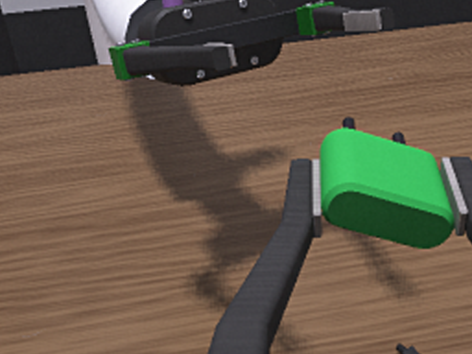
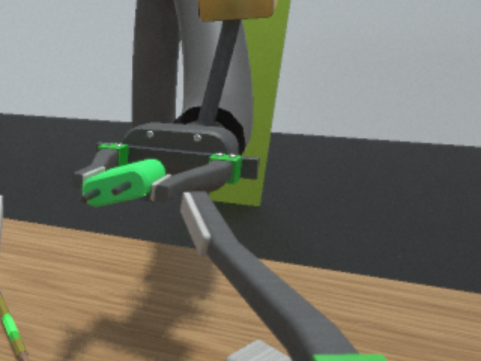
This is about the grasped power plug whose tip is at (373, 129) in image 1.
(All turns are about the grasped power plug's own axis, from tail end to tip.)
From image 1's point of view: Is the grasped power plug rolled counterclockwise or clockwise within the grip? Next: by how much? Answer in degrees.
20° clockwise
